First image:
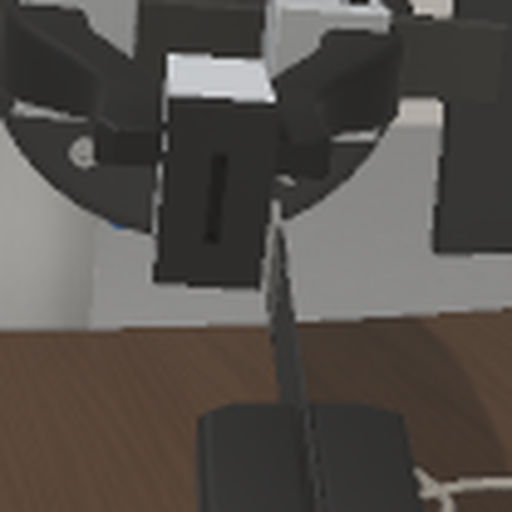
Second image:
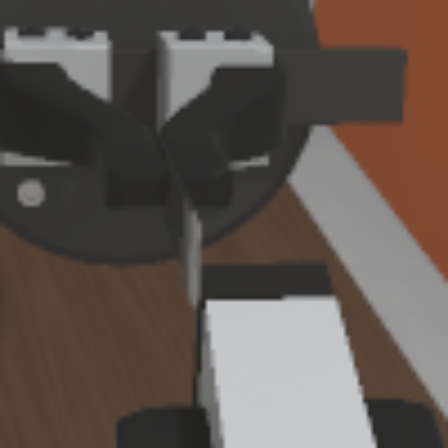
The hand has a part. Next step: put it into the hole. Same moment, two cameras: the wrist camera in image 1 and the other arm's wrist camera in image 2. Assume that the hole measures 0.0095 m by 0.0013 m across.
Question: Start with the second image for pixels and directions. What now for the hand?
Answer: Swing the part's back end 5.2° right and 16.5° towards the camera, pivoting on its tip. Shift the part 0.45 cm right and 0.12 cm away from the camera. Then guide it straight in.

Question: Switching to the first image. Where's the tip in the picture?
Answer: (270, 238)

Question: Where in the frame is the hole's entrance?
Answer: (215, 200)

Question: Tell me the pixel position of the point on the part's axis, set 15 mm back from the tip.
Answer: (284, 342)

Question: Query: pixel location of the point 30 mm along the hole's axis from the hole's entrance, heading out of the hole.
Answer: (228, 309)

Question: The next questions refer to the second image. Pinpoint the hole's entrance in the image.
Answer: (255, 346)

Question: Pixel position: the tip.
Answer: (196, 266)

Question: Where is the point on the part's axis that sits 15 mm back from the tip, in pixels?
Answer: (180, 222)

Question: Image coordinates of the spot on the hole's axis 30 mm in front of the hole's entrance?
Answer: (225, 176)

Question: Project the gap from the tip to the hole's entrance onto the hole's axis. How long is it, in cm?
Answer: 1.24 cm

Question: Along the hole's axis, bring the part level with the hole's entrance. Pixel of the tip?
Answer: (206, 344)

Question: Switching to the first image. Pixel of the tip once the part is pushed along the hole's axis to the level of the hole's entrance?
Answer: (261, 199)
